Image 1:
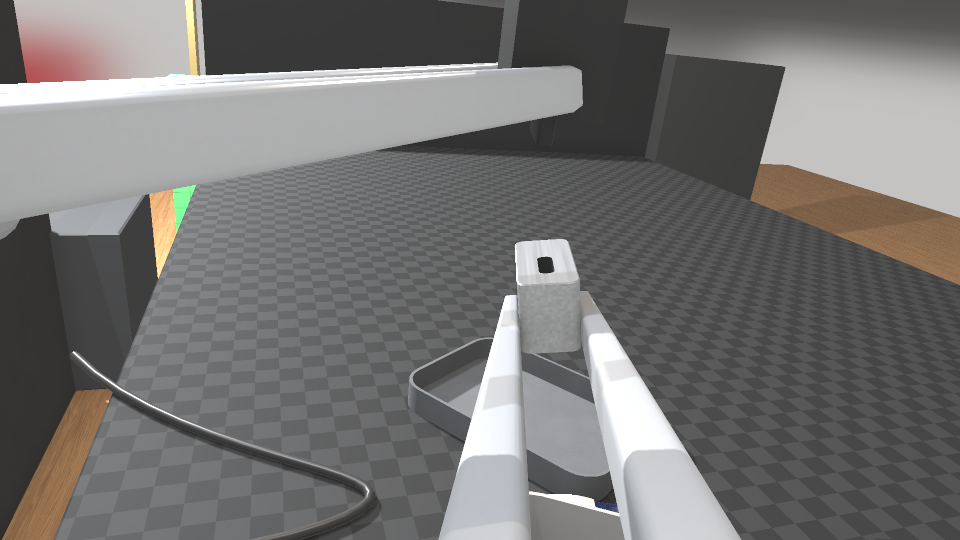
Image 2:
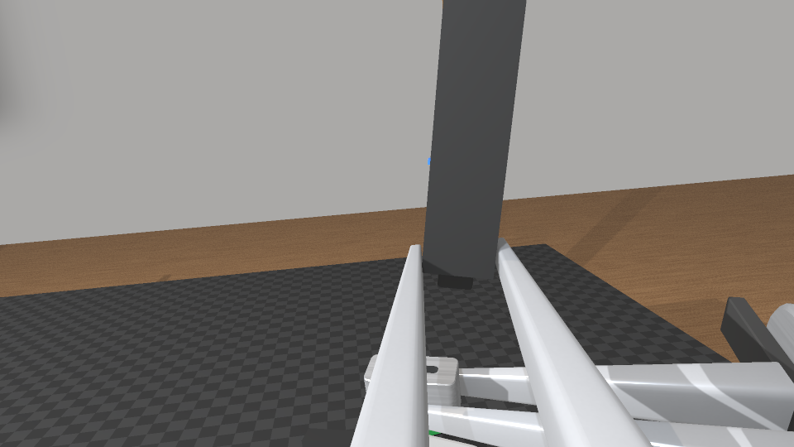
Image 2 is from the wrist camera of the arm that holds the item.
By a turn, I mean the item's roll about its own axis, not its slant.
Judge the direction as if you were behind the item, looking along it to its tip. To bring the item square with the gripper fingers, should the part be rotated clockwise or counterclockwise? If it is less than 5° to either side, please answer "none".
none
